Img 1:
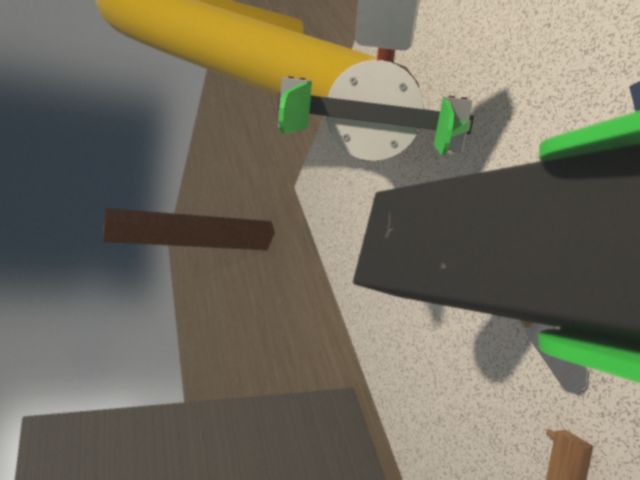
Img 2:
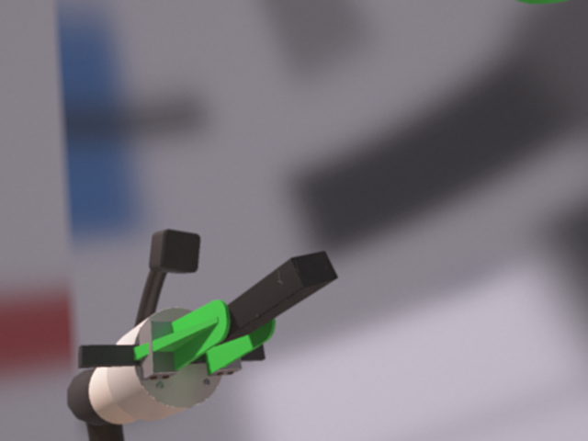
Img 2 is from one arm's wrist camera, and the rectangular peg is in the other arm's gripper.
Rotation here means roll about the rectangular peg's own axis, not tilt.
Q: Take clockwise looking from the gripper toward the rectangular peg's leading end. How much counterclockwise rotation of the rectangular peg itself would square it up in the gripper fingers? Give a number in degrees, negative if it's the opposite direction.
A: 16

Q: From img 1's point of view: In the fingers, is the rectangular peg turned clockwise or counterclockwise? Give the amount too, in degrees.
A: Clockwise, 16 degrees

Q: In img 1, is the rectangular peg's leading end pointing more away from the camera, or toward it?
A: Away

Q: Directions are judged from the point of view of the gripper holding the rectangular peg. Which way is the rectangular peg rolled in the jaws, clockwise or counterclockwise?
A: Clockwise

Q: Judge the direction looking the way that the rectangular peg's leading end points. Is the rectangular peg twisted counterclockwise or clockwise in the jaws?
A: Clockwise
